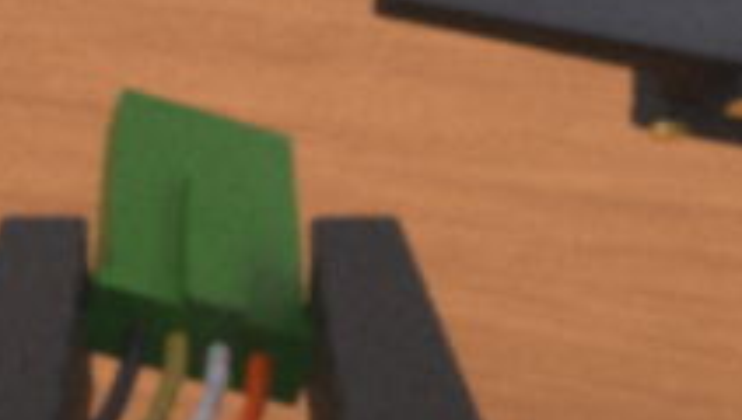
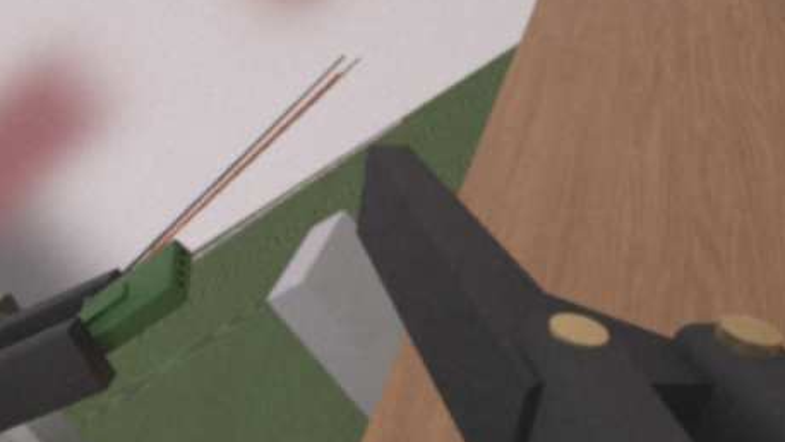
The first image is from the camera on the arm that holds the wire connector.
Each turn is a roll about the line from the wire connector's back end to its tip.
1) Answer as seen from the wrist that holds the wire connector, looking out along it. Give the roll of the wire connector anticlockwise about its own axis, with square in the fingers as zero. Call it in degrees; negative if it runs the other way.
-18.8

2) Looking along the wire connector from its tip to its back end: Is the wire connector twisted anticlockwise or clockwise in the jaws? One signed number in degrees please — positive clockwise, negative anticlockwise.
-18.8
